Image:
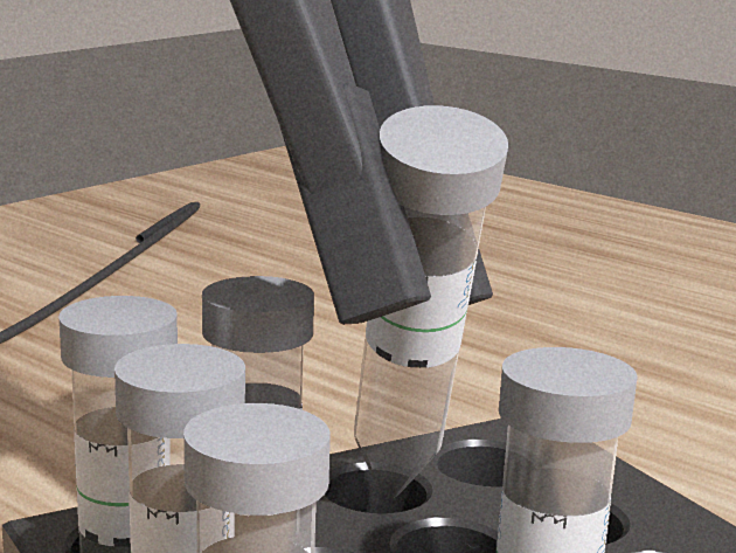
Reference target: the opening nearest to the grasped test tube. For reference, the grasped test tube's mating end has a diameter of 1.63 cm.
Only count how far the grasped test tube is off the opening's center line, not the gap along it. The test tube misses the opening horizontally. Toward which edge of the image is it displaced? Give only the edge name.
right
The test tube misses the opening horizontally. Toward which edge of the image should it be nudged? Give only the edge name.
left
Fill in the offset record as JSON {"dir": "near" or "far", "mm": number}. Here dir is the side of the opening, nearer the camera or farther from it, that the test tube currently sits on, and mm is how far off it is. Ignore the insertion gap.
{"dir": "near", "mm": 3}
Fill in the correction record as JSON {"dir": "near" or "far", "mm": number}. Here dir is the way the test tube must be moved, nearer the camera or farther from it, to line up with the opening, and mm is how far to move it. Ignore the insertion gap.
{"dir": "far", "mm": 3}
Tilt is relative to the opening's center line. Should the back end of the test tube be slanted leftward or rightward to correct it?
It should be slanted leftward.
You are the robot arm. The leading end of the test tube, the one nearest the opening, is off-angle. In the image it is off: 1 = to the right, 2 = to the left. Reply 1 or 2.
2
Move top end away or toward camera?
away
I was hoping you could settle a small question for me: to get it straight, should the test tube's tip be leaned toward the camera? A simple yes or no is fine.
Yes
